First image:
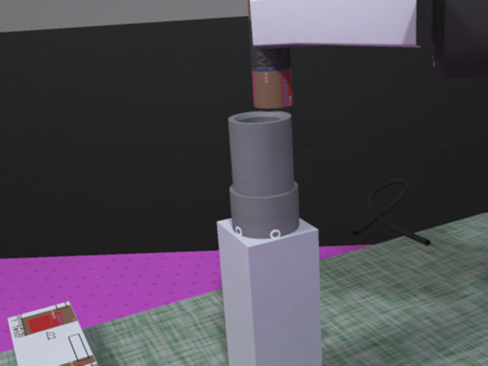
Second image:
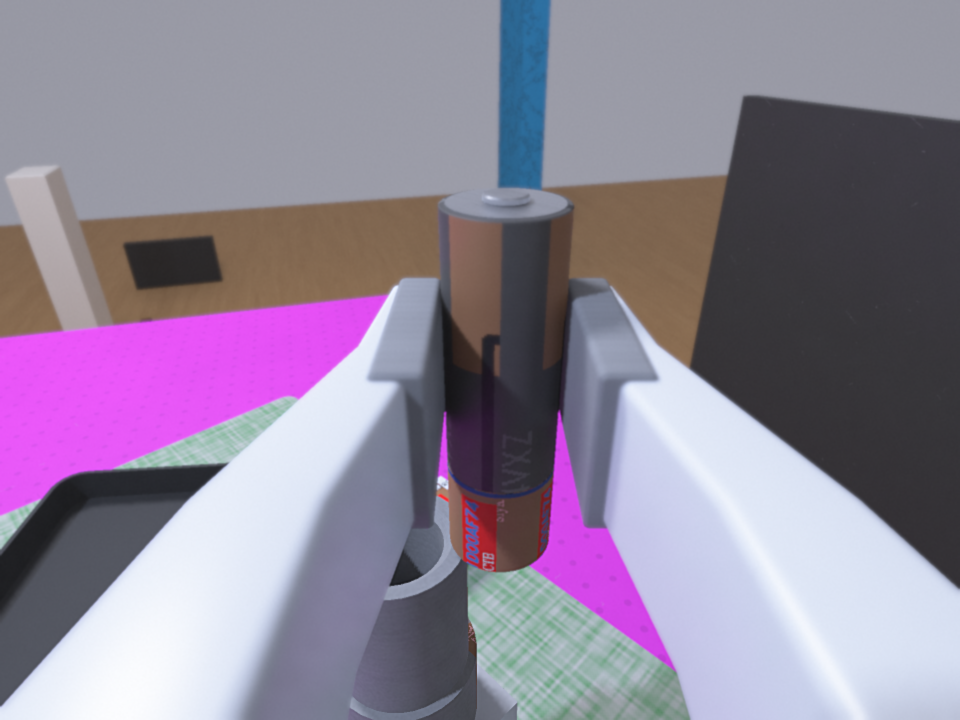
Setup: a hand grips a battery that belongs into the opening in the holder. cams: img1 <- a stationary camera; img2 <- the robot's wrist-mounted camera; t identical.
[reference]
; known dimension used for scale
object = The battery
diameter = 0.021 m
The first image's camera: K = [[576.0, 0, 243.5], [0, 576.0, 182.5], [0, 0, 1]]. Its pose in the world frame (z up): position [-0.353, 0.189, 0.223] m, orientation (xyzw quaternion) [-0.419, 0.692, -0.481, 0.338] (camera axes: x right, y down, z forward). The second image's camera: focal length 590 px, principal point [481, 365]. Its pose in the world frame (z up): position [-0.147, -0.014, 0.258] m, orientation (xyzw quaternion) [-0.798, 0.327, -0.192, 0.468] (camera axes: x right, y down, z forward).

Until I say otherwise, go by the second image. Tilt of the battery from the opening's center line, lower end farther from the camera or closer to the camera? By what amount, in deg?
0°
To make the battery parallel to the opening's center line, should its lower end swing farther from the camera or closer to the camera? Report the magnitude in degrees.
0°
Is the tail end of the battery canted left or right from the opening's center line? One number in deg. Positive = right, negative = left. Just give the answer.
0
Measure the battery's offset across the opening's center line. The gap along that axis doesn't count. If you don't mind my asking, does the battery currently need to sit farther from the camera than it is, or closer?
farther
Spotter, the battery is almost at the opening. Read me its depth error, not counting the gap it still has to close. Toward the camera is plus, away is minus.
+2.3 mm
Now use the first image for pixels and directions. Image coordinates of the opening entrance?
[259, 117]
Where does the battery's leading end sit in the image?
[273, 105]
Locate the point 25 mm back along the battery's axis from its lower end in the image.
[271, 57]
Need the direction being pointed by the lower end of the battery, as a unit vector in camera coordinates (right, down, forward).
[0.07, 0.95, 0.31]
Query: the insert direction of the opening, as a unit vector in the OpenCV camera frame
[0.07, 0.95, 0.31]
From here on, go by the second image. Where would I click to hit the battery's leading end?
[499, 534]
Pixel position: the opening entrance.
[392, 538]
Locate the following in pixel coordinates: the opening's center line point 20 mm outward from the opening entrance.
[385, 464]
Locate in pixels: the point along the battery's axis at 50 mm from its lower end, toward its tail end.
[503, 319]
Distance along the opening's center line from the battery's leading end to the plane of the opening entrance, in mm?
1.5 mm
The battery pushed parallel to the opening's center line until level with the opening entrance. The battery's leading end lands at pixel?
[499, 539]
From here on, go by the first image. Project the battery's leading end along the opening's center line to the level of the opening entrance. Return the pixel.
[273, 108]
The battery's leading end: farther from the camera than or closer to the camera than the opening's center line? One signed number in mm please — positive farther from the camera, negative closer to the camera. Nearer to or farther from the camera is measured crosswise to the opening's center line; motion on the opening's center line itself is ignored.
21.5
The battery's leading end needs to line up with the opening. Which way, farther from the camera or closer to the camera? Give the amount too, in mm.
Closer, 21.5 mm
